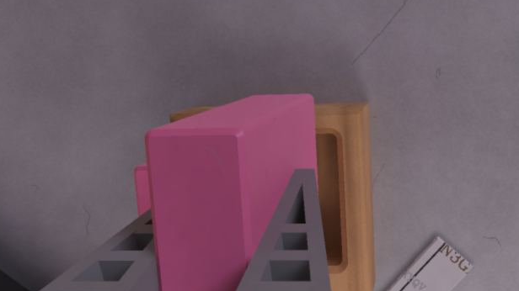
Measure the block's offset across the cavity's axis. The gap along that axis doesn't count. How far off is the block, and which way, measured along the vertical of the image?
16 mm toward the top

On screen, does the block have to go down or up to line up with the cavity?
Down
